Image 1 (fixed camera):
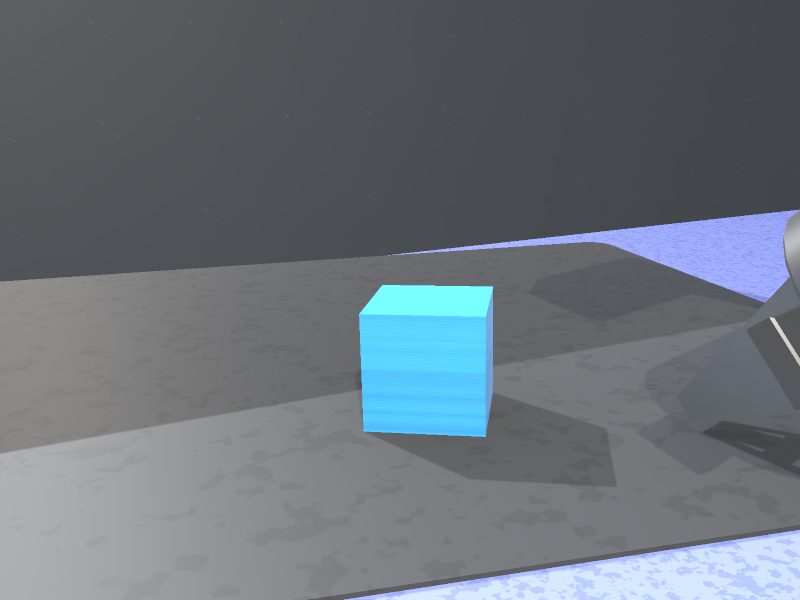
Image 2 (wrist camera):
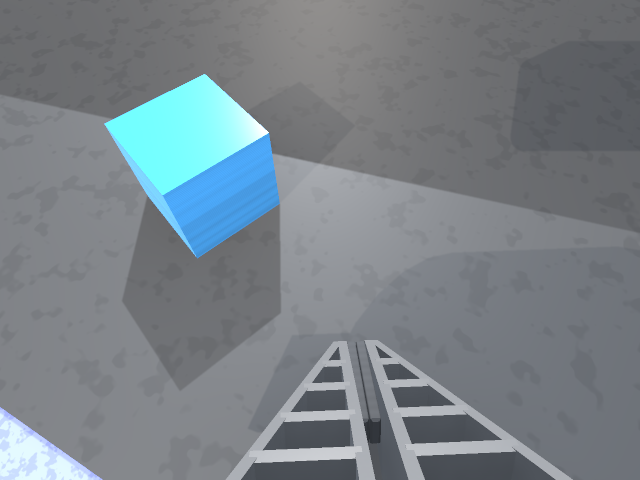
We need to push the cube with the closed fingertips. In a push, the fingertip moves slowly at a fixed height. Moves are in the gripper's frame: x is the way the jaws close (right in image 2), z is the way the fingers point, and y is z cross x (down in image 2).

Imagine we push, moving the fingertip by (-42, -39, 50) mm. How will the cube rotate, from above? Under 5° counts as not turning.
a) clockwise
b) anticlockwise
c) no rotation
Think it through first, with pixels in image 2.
The push goes from (355, 351) to (221, 174).
In image 2, it goes mostly up.
The center of mass is at (200, 167). Projected to the push's height, it's at (209, 189).
The push's line passes right of the center of mass.
Pushing up, right of the center of mass, turns it counterclockwise.
Answer: b
